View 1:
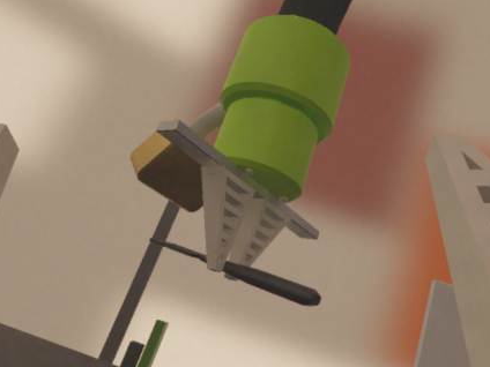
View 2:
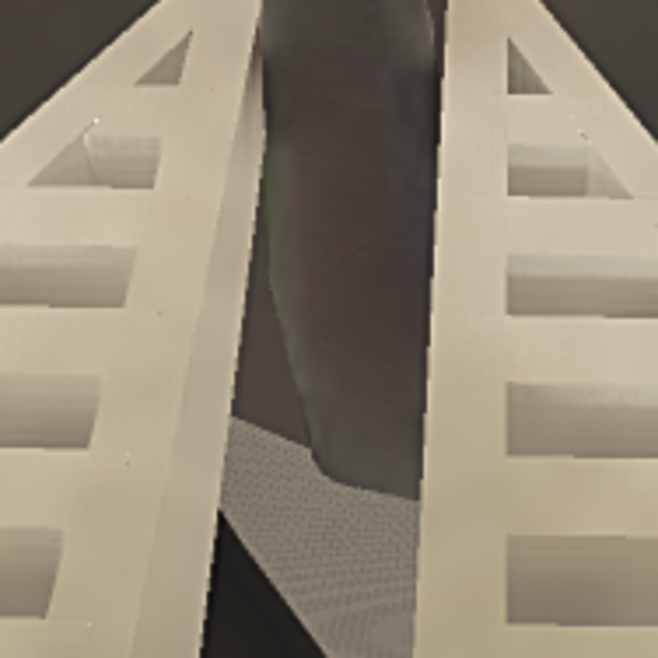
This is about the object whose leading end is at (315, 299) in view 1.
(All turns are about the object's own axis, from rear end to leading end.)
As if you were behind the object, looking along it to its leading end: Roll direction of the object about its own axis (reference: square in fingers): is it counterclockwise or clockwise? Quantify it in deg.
clockwise, 11 degrees
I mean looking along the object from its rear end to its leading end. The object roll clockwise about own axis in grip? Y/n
yes
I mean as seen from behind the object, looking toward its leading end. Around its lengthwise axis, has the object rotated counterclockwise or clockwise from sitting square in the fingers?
clockwise
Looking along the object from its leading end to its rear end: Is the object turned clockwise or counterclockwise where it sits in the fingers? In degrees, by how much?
counterclockwise, 11 degrees
